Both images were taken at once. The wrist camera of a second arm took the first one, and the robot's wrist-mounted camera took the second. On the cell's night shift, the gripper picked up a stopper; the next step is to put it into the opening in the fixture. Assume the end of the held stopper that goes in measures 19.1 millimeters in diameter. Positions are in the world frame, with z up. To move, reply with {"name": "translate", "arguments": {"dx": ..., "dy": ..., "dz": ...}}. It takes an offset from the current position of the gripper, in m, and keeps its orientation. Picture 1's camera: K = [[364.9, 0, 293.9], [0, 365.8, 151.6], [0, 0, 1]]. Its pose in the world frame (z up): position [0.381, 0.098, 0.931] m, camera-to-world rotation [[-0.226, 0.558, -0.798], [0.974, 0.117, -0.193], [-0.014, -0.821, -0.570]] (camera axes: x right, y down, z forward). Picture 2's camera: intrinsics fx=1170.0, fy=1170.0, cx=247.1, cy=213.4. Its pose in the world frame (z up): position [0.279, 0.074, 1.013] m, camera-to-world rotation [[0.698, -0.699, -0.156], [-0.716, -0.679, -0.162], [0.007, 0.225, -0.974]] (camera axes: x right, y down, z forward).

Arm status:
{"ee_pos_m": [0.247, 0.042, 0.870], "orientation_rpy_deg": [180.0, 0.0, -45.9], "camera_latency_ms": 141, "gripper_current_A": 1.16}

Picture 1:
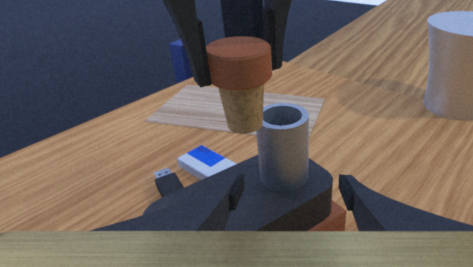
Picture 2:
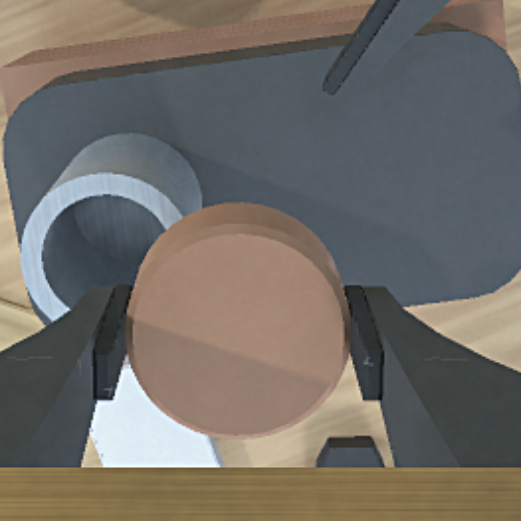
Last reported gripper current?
1.16 A

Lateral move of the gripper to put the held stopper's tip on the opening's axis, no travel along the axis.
{"name": "translate", "arguments": {"dx": -0.014, "dy": 0.013, "dz": 0.000}}
